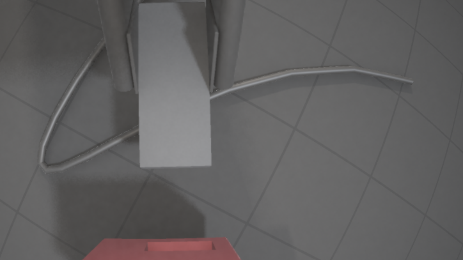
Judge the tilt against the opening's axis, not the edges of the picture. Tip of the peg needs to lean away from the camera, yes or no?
No
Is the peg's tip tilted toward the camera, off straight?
No.
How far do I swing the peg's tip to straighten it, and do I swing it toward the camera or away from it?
3°, toward the camera
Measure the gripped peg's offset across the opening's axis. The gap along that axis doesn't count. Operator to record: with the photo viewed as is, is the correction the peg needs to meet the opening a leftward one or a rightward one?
Rightward
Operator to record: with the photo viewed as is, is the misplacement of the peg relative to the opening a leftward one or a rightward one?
Leftward
